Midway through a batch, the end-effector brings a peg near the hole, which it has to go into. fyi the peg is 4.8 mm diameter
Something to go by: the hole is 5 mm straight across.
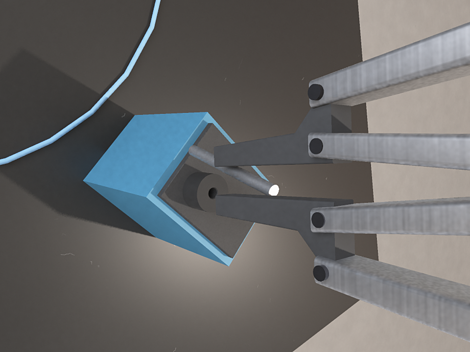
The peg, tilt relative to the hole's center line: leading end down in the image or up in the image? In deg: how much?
Up, 14 degrees
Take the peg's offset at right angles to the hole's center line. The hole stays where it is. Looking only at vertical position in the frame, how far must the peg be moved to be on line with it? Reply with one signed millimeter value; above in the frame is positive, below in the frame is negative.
-17.9 mm
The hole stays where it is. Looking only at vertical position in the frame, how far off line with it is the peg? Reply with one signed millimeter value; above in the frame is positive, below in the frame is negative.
+17.9 mm
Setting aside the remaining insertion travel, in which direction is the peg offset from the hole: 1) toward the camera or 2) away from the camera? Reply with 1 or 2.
1
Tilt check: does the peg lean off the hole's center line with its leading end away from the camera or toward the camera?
Toward
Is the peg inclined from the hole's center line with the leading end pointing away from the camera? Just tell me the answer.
No
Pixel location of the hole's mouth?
(213, 193)
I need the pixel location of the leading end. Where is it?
(193, 150)
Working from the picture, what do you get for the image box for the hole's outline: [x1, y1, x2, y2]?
[208, 187, 217, 198]
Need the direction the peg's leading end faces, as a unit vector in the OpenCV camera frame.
[-0.62, -0.32, 0.71]
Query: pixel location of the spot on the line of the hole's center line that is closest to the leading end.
(215, 193)
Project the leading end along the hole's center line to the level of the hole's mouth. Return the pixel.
(190, 150)
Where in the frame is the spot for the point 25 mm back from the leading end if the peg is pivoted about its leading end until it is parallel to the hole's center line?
(229, 153)
